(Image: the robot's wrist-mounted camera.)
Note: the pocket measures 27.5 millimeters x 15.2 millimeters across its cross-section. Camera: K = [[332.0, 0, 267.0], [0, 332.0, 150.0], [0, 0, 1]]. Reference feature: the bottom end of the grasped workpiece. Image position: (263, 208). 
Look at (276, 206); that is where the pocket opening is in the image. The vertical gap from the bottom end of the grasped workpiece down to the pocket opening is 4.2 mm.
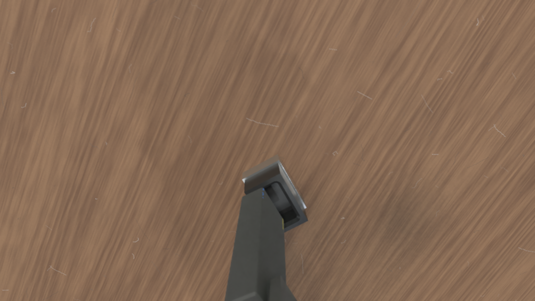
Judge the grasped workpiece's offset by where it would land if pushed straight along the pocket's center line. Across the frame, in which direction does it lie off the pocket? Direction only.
left
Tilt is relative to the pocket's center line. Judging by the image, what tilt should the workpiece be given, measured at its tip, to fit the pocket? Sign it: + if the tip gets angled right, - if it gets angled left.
-4°
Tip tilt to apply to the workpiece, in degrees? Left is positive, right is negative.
+4°
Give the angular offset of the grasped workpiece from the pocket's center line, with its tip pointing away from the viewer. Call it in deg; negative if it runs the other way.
-4
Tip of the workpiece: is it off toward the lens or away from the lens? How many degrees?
Toward the lens, 4°
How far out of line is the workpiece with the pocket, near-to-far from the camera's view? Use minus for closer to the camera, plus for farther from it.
-2 mm
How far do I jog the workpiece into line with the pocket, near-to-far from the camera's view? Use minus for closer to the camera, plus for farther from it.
+2 mm
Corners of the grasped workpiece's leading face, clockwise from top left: (243, 196), (262, 188), (282, 219), (264, 227)
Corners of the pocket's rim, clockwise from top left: (254, 194), (277, 183), (298, 218), (276, 229)
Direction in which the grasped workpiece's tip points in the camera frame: [0.02, -0.40, 0.91]
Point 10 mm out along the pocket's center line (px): (278, 215)
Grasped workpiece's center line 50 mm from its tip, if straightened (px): (266, 262)
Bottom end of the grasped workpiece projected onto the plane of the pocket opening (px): (262, 205)
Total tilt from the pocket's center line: 6°
